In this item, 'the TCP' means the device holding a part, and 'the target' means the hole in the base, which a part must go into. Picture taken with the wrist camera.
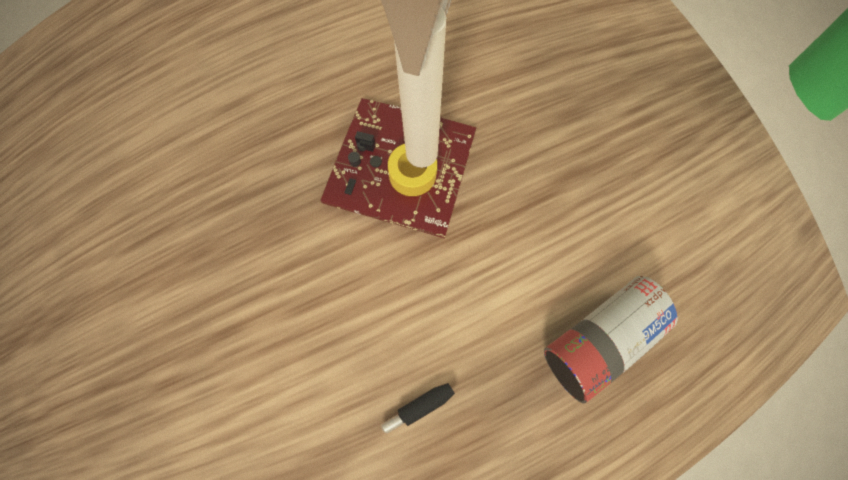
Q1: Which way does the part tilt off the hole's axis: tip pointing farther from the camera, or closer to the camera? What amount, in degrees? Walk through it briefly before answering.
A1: If it were straight, the part would be seen about 26° from end-on
It's seen about 23° from end-on
Its back end leans 26 - 23 = 3° closer to the camera, so its tip points farther from the camera
Final answer: 3° farther
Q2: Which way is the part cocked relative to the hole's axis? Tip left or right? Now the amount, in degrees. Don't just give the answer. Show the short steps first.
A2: Tip at (421, 152)
50 mm back along its center line: (420, 99)
If it were straight, that would be at (423, 92)
The difference has a component of 3.1 px left
At about 2.79 px/mm, that's 3.1 / 2.79 = 1.1 mm
Its back end leans asin(1.1 / 50) = 1° that way, so its tip points right
Final answer: 1° right
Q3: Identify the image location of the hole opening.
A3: (412, 164)
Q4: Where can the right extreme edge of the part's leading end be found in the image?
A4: (437, 152)
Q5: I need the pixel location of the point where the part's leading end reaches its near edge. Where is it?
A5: (421, 167)
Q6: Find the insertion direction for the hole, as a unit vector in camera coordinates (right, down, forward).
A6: [-0.02, 0.26, 0.97]
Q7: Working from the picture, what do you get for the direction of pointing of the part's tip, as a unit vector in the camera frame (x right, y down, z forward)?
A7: [0.00, 0.20, 0.98]
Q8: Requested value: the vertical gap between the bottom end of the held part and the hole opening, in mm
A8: 15.5
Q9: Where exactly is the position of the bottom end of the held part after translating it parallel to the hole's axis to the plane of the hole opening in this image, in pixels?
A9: (421, 166)
